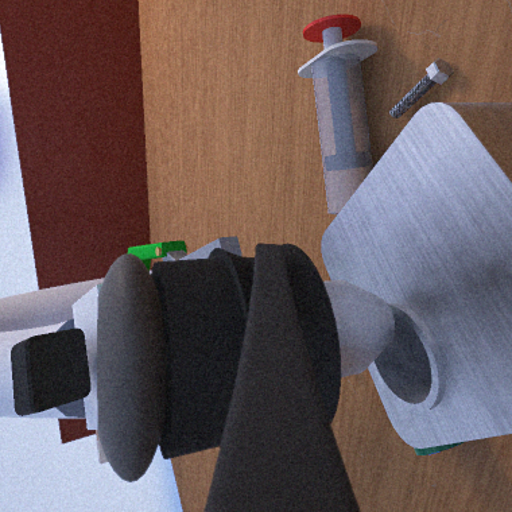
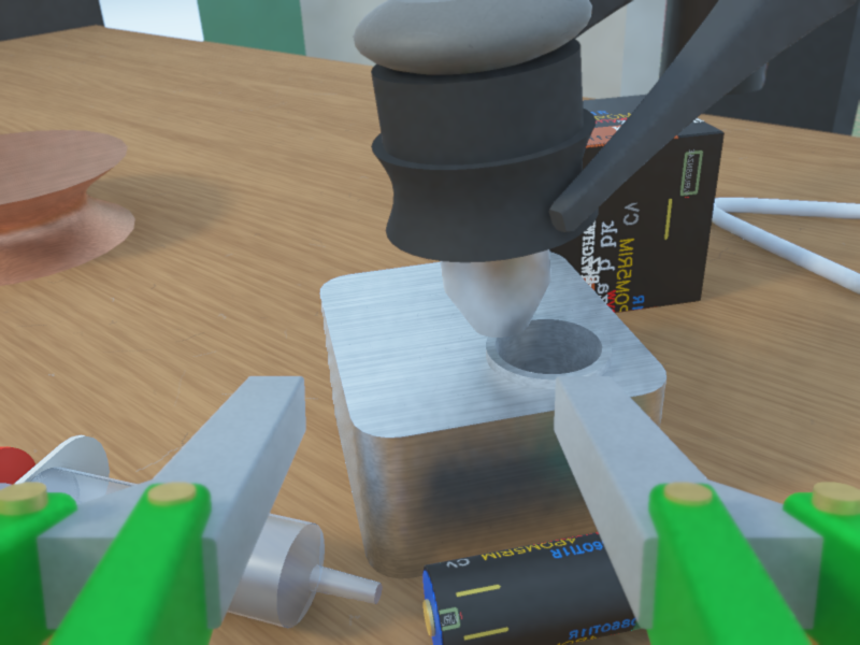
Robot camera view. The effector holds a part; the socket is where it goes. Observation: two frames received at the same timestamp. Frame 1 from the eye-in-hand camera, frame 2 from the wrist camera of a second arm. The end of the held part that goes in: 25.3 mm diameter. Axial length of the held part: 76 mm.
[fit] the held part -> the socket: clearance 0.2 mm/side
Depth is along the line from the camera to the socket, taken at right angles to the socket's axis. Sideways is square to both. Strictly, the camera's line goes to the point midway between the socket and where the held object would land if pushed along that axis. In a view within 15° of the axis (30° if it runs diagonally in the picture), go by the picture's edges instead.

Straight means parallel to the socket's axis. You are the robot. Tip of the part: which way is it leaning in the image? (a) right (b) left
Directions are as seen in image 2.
a
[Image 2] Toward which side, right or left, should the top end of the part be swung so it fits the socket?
right
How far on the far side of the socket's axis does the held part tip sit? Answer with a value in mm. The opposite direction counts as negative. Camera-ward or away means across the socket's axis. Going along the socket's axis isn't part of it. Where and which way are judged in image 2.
2.1
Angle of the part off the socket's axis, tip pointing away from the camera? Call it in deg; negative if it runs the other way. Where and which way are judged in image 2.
1
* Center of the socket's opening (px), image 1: [397, 356]
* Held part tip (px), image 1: [379, 320]
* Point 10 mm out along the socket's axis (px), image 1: [370, 365]
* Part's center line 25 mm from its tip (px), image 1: [302, 331]
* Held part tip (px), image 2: [501, 322]
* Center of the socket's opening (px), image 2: [548, 345]
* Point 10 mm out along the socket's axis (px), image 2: [549, 308]
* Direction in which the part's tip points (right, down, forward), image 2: [0.13, 0.86, 0.49]
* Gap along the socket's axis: 4.8 mm
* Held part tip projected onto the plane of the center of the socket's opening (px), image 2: [501, 339]
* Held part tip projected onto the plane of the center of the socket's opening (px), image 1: [392, 316]
